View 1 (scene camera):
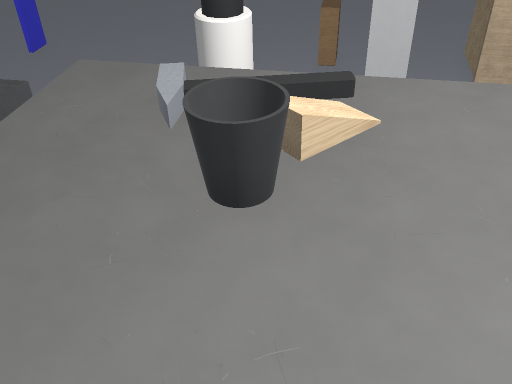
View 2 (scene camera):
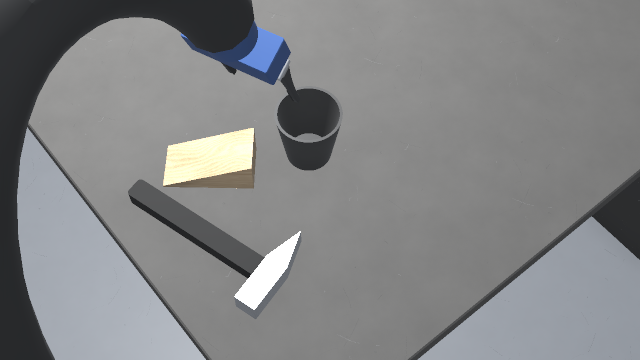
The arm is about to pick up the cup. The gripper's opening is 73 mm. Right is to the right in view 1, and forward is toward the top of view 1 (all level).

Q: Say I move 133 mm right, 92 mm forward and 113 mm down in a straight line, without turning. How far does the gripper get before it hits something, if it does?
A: All the way
